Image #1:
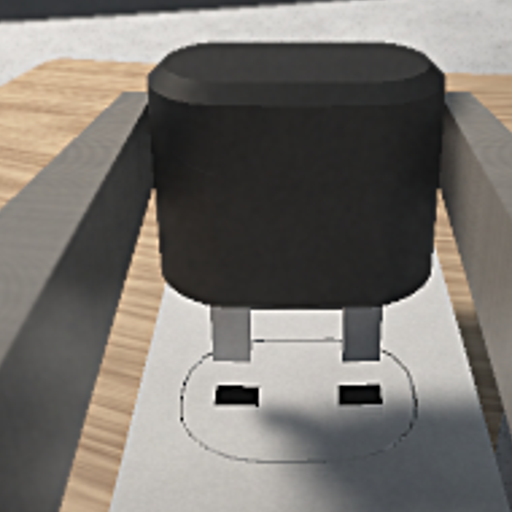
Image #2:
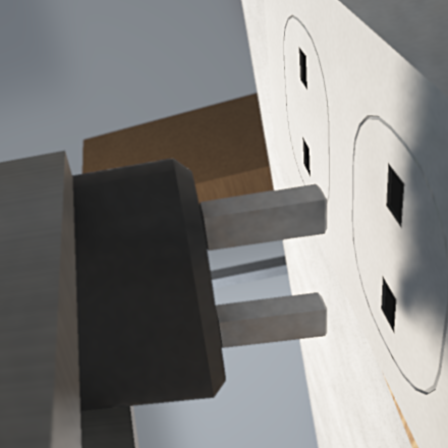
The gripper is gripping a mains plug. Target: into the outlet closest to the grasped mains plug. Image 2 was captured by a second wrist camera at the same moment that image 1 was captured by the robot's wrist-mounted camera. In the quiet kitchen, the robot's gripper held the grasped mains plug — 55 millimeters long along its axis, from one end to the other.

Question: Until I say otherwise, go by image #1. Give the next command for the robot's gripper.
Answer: It's lined up and straight, so slide it straight in.
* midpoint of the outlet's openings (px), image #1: [298, 396]
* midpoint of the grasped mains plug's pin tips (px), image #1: [296, 357]
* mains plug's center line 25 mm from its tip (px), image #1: [296, 239]
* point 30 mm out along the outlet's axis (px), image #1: [296, 263]
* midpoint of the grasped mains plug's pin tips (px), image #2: [324, 264]
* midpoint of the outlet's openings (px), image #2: [391, 253]
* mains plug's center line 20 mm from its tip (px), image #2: [194, 282]
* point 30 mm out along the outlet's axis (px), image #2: [192, 281]
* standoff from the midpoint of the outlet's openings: 9.7 mm
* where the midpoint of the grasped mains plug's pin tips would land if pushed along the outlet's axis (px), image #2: [391, 254]
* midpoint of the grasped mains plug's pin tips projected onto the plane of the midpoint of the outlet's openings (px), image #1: [296, 396]
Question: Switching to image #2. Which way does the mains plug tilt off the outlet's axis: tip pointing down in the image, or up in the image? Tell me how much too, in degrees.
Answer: 0 deg
